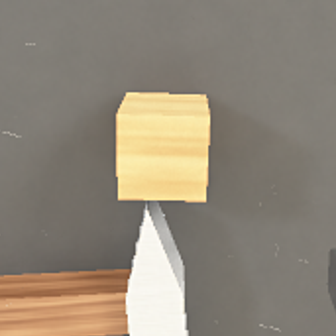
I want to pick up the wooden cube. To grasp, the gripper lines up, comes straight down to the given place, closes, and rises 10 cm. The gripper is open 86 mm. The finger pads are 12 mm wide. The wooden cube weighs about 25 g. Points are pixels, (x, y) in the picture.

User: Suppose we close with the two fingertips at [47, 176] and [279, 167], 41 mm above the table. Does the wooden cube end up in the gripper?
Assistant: No
